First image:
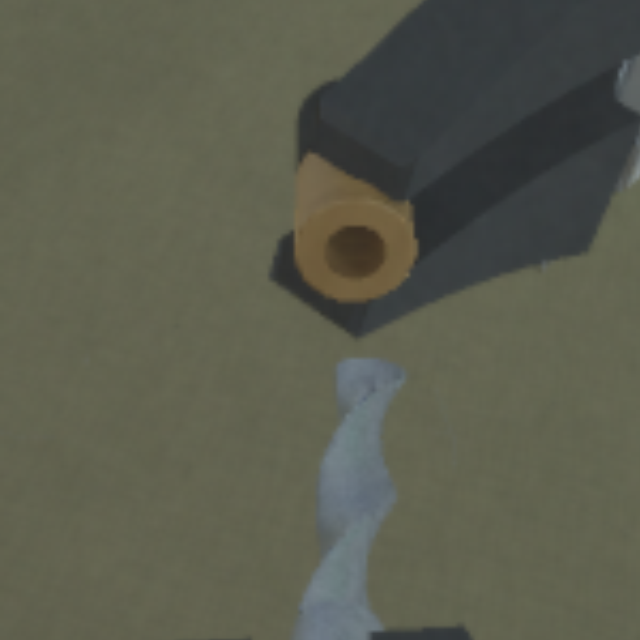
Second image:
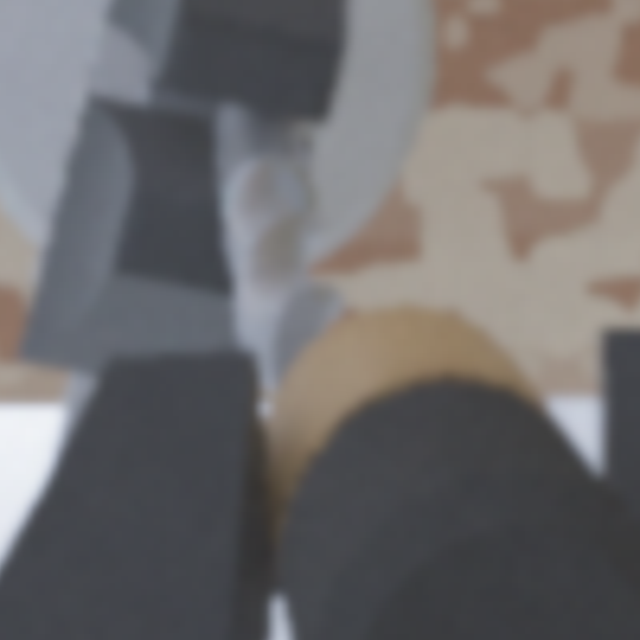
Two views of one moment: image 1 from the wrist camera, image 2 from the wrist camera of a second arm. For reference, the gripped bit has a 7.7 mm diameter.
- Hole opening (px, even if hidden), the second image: [401, 452]
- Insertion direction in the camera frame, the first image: [-0.06, -0.40, 0.91]
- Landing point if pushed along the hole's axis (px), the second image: [331, 459]
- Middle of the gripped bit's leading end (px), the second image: [297, 347]
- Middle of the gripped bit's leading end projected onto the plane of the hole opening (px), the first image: [362, 227]
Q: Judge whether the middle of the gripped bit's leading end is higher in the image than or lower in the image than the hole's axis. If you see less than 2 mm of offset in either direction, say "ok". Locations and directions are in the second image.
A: ok
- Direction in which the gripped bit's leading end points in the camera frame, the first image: [0.05, -0.38, 0.93]
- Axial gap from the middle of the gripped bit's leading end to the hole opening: 29.5 mm
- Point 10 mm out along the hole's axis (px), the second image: [382, 409]
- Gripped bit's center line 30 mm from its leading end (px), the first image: [346, 574]
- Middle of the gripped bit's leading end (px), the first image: [371, 371]
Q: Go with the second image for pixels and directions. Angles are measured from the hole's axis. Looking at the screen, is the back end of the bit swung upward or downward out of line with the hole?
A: upward
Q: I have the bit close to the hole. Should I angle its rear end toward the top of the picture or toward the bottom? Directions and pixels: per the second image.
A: Bottom
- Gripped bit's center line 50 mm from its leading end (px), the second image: [263, 166]
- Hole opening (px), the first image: [355, 252]
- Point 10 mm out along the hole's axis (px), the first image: [357, 297]
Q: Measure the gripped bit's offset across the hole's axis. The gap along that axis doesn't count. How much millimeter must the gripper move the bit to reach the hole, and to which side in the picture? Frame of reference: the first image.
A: 1.1 mm to the left
